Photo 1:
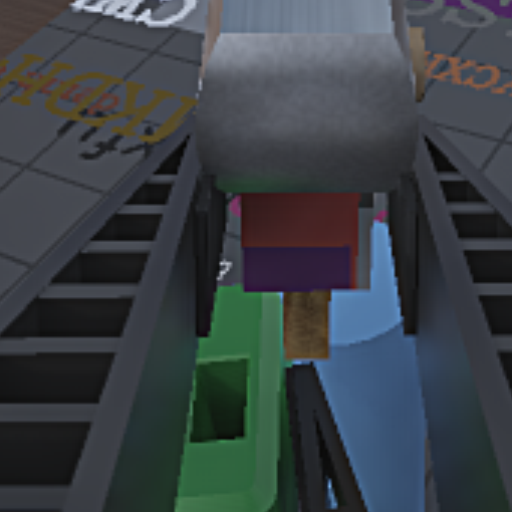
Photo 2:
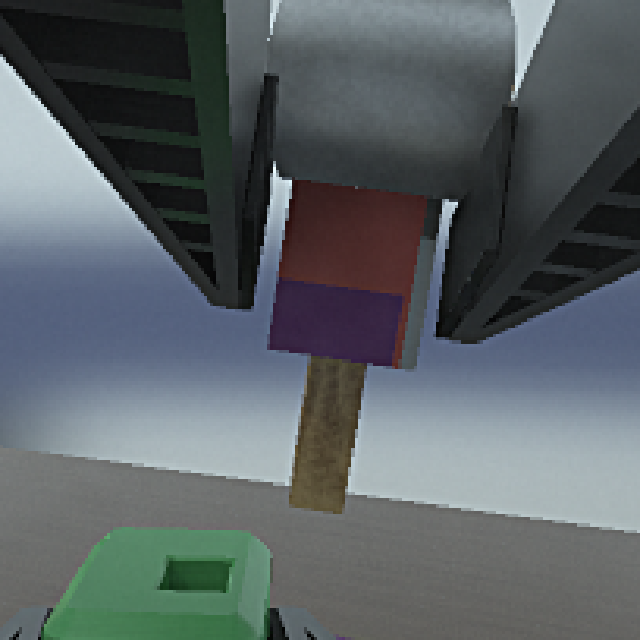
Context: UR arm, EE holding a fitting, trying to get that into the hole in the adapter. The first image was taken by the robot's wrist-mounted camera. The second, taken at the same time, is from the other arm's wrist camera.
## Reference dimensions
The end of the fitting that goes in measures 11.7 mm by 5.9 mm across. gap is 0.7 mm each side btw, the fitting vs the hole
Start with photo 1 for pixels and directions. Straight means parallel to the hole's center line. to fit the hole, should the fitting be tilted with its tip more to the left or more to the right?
right
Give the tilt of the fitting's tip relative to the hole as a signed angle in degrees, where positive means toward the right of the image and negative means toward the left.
-8°
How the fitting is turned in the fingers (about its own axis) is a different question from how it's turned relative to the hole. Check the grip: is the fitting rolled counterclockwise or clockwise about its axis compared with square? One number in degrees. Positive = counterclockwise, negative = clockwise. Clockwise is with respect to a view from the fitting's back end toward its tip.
0
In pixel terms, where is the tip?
x=306, y=326
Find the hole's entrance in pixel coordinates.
x=219, y=397
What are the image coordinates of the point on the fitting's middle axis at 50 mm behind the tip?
x=306, y=16
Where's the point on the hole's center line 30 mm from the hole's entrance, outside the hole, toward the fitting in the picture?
x=178, y=233
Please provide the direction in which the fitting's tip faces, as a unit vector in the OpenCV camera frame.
[-0.01, 0.86, 0.52]
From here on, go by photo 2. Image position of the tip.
x=315, y=498
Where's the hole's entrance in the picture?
x=196, y=572
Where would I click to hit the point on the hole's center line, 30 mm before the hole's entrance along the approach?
x=198, y=300
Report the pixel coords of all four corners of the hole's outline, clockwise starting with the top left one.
x=169, y=556, x=232, y=558, x=225, y=590, x=157, y=588
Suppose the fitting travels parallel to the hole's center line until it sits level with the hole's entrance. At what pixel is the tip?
x=313, y=568
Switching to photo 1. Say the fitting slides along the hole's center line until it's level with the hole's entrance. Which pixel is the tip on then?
x=314, y=366
